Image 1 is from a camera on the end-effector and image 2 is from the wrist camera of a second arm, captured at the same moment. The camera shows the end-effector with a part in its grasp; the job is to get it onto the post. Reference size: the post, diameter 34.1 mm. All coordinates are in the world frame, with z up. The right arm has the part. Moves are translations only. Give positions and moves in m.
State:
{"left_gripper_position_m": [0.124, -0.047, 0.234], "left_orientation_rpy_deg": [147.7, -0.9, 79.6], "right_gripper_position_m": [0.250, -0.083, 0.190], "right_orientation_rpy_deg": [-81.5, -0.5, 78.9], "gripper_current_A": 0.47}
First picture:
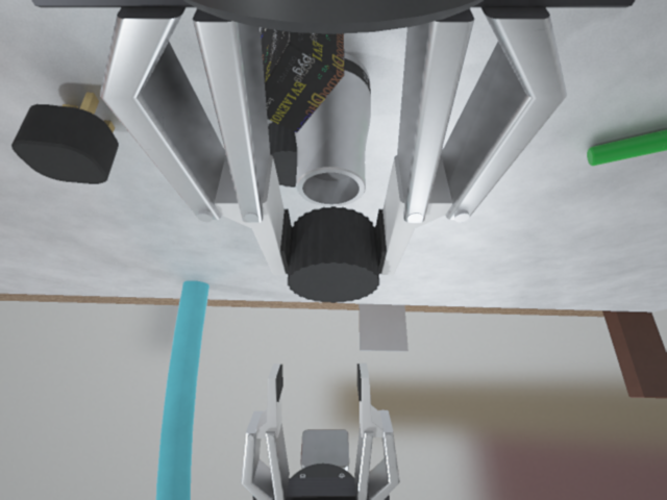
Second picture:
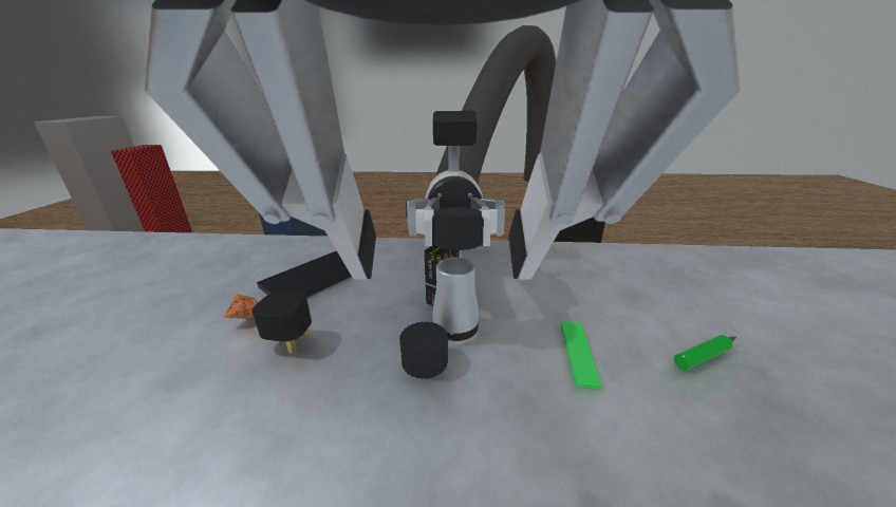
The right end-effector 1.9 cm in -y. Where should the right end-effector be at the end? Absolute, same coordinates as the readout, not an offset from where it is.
[0.250, -0.102, 0.190]
